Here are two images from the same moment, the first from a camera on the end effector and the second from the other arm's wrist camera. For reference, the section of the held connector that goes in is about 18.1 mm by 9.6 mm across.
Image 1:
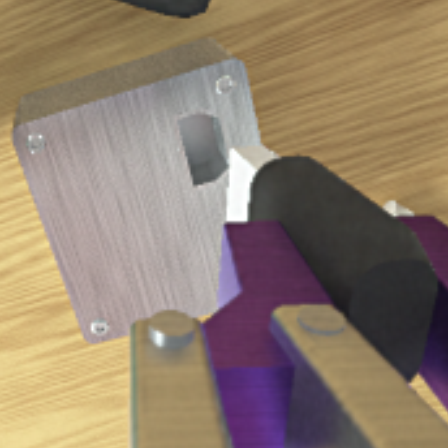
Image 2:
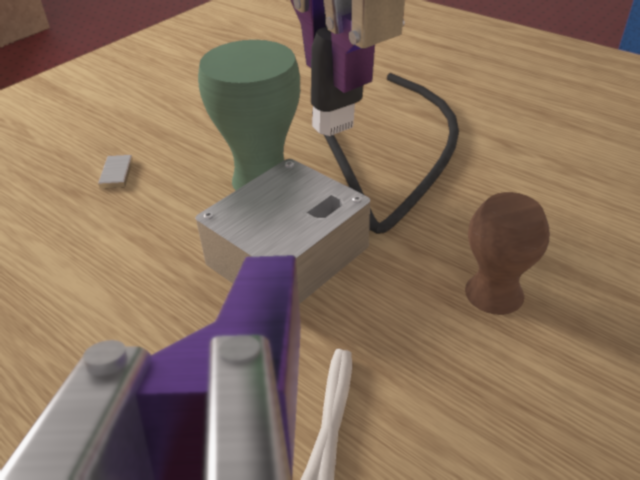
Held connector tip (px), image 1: (253, 192)
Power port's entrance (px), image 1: (204, 148)
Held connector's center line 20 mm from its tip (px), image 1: (298, 239)
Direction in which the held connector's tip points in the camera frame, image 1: [-0.07, -0.39, 0.92]
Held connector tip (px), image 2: (335, 126)
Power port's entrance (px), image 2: (326, 207)
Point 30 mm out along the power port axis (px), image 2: (324, 156)
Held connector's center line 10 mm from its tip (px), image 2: (336, 107)
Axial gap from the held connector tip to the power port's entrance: 44.0 mm
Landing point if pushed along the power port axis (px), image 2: (336, 203)
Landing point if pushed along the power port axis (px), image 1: (205, 124)

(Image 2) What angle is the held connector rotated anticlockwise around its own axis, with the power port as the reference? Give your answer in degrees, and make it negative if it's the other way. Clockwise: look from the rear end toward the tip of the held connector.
-16

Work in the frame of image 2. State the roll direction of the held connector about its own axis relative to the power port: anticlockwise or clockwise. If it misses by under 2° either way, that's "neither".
Clockwise

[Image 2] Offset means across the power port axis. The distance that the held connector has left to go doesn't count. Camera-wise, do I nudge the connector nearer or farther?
nearer

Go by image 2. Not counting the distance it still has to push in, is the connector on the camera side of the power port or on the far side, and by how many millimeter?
On the far side, 3.3 mm.

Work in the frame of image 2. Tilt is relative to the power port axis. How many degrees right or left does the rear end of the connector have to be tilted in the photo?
3° left.

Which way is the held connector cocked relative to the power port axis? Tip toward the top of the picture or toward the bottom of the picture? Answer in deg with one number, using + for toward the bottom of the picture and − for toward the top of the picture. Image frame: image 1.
1
